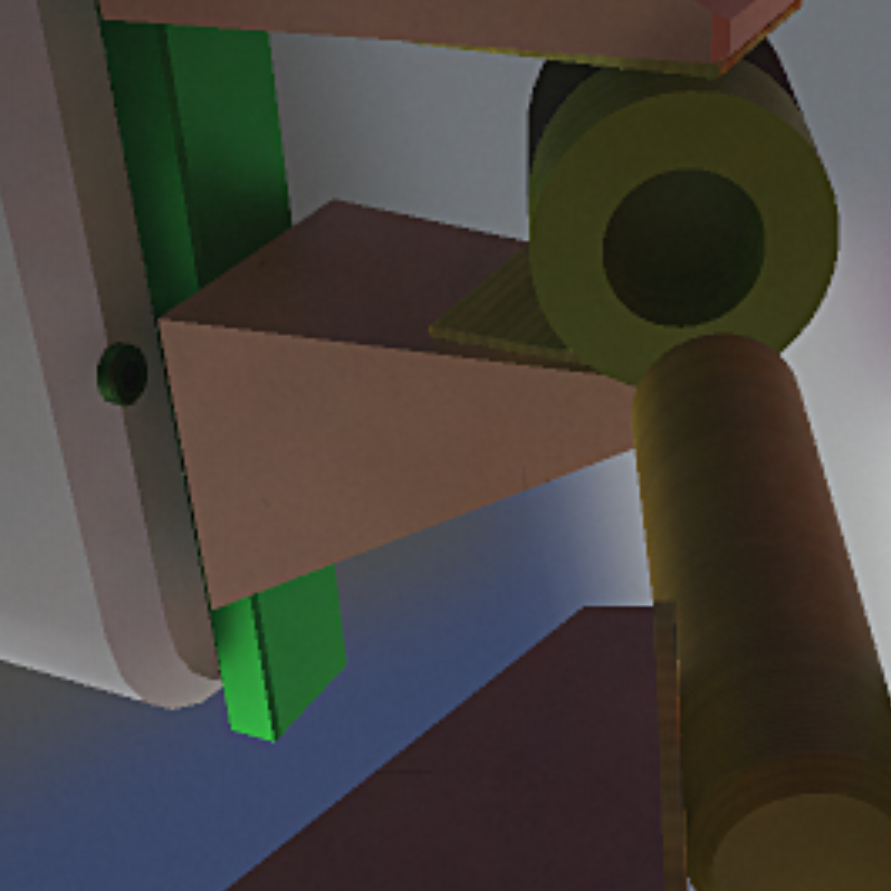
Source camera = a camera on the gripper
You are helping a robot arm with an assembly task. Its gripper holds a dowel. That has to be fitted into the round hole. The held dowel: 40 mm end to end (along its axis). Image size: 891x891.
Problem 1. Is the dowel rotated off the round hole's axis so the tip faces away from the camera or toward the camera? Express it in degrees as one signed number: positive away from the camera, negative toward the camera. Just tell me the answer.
0
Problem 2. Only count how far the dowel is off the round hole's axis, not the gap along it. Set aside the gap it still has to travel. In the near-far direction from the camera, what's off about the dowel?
It's too far from the camera.
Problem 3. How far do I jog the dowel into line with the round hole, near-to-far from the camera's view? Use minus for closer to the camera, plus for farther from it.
-3.7 mm
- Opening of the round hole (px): (684, 250)
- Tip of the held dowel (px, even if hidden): (714, 404)
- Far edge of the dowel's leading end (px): (725, 460)
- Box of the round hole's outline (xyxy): [602, 169, 765, 327]
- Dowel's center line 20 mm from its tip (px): (752, 591)
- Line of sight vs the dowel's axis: 28°
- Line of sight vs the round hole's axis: 23°
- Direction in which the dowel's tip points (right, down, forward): [-0.01, -0.64, 0.77]
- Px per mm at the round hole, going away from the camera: 14.7
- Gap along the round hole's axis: 14.2 mm
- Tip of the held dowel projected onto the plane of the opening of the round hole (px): (693, 303)
